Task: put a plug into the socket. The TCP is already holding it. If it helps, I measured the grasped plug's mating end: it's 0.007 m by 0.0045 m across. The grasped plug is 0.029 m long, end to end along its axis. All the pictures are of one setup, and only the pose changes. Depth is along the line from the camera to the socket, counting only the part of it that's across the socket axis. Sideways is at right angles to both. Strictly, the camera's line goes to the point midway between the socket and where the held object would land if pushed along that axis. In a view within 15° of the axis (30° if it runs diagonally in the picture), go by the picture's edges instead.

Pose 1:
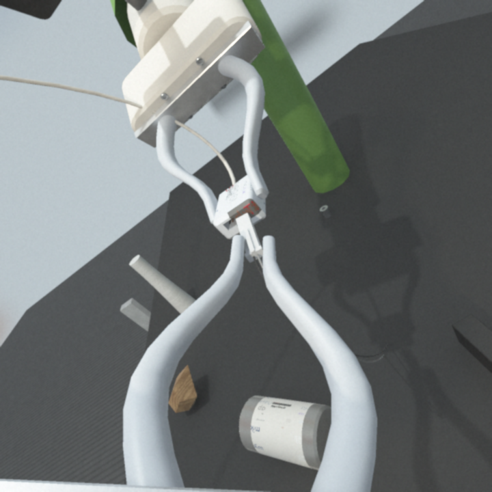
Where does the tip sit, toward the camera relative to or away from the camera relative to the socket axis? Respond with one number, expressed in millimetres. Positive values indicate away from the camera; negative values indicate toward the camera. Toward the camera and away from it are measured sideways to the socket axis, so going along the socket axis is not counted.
-6.1

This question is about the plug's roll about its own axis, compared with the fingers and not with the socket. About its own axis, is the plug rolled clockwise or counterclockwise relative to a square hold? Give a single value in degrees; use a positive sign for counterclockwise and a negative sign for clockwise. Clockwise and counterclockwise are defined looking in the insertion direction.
27

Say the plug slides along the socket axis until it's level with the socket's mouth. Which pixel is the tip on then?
(243, 216)

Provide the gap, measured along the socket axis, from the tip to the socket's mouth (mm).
2.1 mm

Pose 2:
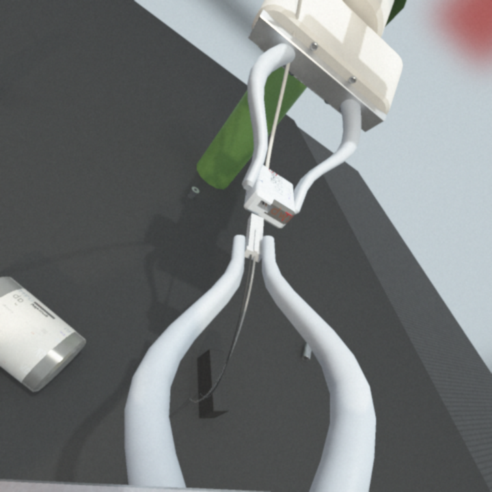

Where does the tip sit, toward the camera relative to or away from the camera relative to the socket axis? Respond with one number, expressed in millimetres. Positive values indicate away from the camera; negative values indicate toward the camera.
0.3

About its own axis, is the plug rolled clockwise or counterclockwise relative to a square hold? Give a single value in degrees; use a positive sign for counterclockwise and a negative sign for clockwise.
-25

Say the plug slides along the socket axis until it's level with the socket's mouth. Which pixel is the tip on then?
(256, 206)

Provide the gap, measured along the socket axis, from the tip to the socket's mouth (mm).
11.3 mm

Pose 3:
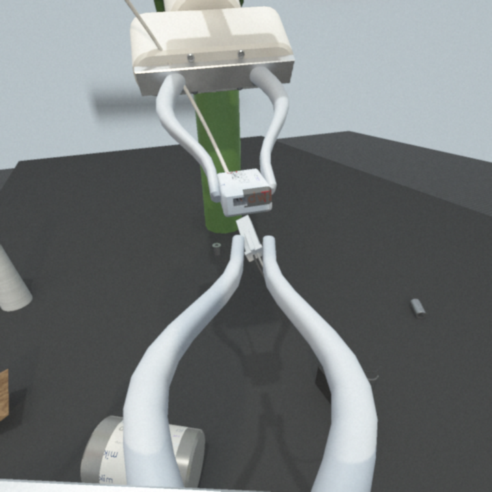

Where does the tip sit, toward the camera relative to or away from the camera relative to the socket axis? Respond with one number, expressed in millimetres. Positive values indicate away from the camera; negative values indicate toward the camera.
7.4

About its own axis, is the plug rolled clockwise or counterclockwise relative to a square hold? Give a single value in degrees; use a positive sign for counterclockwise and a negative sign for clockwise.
24

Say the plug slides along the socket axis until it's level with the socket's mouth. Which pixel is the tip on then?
(241, 214)

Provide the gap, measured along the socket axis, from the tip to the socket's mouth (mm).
7.3 mm

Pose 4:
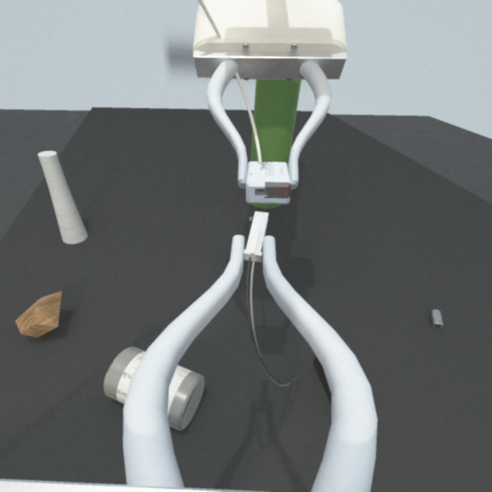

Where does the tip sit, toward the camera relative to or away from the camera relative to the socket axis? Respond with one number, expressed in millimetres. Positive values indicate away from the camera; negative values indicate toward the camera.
-2.2

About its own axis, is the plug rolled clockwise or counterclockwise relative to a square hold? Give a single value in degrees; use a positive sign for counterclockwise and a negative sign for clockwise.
1

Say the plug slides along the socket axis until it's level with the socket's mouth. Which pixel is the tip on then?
(261, 189)

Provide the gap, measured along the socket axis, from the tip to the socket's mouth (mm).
29.4 mm

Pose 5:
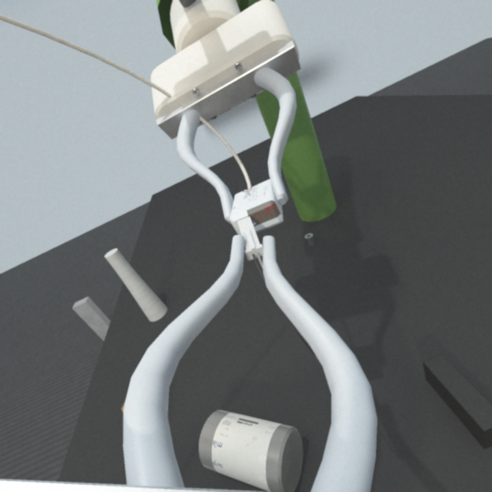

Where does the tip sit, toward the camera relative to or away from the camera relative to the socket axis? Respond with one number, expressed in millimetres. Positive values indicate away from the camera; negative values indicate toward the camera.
-2.4

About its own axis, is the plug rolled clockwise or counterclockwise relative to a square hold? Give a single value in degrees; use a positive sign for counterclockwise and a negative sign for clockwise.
19

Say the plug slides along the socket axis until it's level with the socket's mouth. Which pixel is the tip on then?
(245, 218)

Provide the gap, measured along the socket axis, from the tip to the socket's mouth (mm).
3.9 mm
